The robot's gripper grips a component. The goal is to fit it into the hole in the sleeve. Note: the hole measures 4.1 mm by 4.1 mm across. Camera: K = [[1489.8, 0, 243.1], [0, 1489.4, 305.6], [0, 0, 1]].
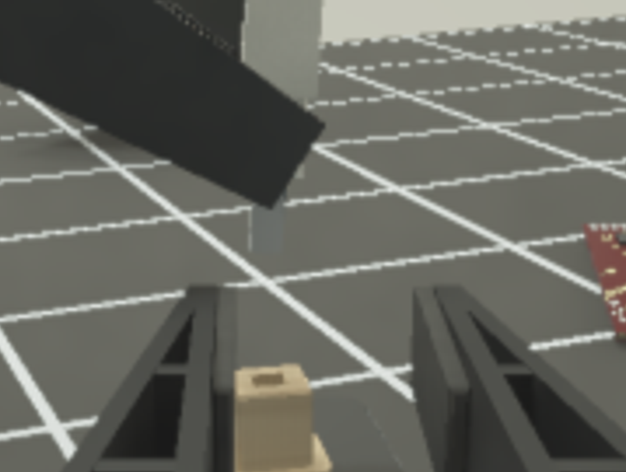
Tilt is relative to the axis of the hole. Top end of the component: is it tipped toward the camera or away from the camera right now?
away

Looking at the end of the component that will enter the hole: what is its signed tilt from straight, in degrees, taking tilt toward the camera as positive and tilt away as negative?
9°

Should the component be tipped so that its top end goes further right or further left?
left

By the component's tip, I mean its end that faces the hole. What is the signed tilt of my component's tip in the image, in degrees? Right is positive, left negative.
-6°

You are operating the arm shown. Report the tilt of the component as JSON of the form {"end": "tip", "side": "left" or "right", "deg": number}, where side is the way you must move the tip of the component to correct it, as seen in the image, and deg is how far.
{"end": "tip", "side": "right", "deg": 6}
